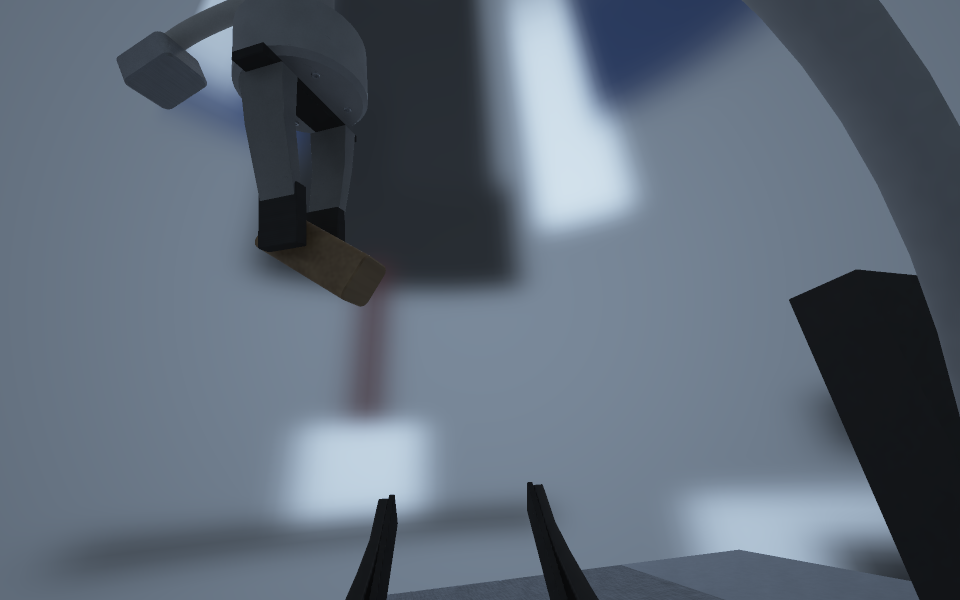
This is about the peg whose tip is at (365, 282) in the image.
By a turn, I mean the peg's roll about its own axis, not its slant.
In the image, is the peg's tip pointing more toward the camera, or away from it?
toward

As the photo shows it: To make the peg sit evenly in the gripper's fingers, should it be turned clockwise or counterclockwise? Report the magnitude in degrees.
counterclockwise, 5.2 degrees
